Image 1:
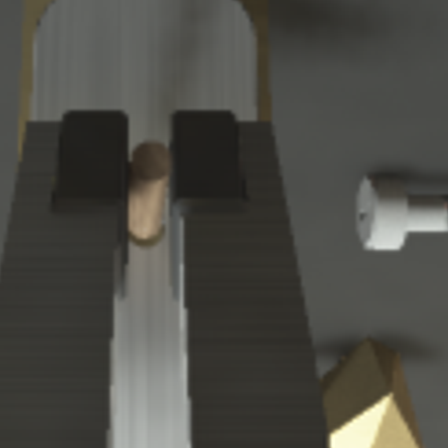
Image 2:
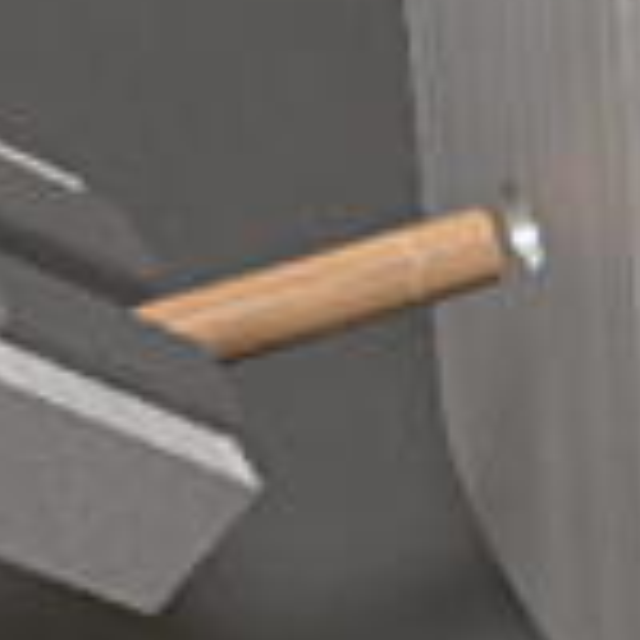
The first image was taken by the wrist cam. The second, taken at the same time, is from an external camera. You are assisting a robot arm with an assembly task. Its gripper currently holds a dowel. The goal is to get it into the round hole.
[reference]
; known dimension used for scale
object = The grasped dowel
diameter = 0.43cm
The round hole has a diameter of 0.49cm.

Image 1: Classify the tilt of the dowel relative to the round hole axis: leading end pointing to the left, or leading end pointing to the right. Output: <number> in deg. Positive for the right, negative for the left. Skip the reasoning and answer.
-1
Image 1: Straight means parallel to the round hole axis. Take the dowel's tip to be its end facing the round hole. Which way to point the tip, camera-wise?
Toward the camera.
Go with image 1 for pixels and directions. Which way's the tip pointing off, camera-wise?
Away from the camera.
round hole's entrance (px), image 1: (145, 229)
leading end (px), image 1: (144, 220)
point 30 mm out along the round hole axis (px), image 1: (144, 153)
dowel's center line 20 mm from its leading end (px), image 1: (148, 184)
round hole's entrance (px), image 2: (520, 224)
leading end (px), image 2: (485, 245)
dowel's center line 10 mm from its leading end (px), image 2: (317, 296)
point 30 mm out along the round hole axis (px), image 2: (13, 416)
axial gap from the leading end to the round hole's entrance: 2.2 mm
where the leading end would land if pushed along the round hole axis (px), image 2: (522, 231)
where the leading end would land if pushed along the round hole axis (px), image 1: (144, 225)
